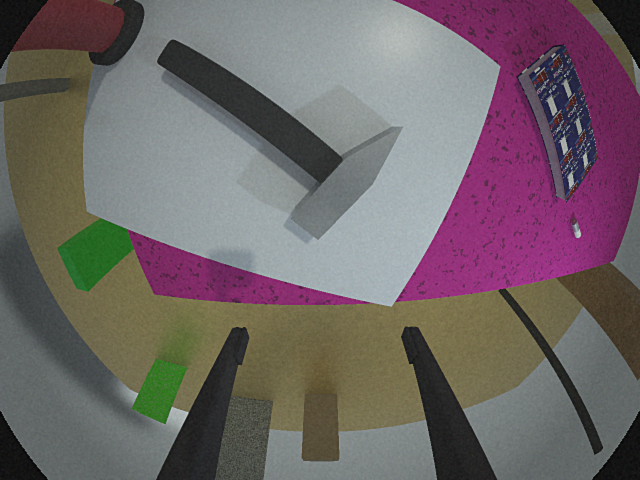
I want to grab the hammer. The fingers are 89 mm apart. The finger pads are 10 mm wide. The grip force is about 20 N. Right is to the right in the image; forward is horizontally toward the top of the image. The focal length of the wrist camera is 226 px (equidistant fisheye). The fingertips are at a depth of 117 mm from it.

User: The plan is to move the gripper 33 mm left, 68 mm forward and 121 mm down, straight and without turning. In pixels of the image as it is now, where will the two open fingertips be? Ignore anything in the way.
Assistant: [240, 171] and [337, 168]

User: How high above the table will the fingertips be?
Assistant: 7 mm

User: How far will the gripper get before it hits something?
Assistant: About 115 mm

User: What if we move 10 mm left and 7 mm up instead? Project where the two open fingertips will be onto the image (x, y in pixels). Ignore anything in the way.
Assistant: [229, 339] and [388, 341]

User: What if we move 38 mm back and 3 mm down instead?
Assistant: [260, 362] and [388, 361]

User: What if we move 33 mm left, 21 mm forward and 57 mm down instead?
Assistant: [221, 250] and [341, 250]

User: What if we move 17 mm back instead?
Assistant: [253, 348] and [395, 348]

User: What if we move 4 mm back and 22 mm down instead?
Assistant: [257, 310] and [392, 309]

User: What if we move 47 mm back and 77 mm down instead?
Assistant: [277, 302] and [370, 301]

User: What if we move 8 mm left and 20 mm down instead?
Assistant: [244, 307] and [383, 308]

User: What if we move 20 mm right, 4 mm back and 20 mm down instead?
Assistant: [286, 314] and [420, 309]
